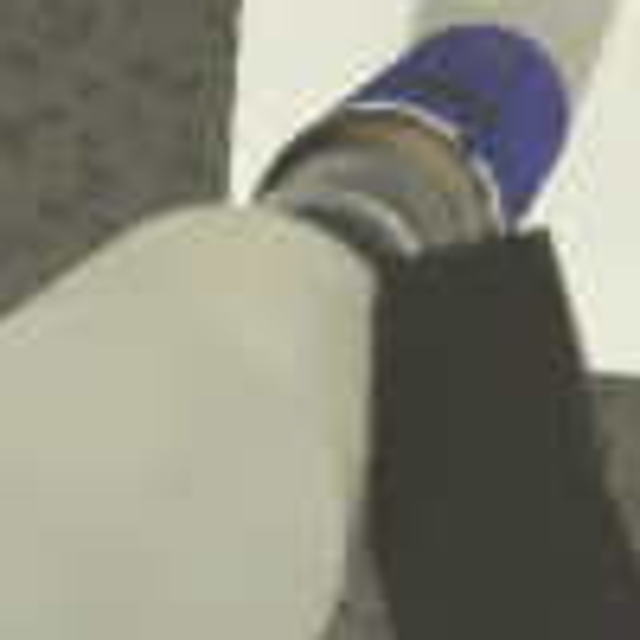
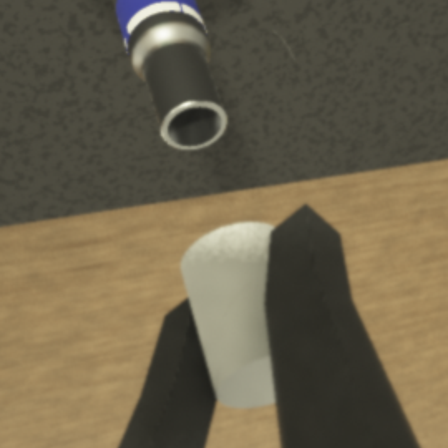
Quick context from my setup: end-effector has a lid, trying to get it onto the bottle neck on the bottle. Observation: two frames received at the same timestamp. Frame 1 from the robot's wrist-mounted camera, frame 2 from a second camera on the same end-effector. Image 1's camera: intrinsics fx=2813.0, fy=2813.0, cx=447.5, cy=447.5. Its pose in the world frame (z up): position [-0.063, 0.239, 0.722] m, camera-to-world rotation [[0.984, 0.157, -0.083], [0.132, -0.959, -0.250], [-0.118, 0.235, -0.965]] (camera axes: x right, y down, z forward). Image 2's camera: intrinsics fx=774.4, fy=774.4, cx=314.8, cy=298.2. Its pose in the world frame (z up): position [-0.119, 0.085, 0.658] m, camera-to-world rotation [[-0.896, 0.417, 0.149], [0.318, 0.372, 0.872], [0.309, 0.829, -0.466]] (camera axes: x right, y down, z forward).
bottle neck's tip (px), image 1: (319, 293)
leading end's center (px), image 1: (233, 394)
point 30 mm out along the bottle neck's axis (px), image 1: (228, 395)
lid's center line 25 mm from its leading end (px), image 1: (124, 516)
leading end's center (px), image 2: (234, 255)
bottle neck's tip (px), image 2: (194, 127)
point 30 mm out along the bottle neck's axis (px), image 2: (232, 243)
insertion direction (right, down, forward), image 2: [-0.31, -0.83, 0.47]
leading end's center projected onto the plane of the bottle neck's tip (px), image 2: (193, 130)
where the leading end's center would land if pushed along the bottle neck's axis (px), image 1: (329, 285)
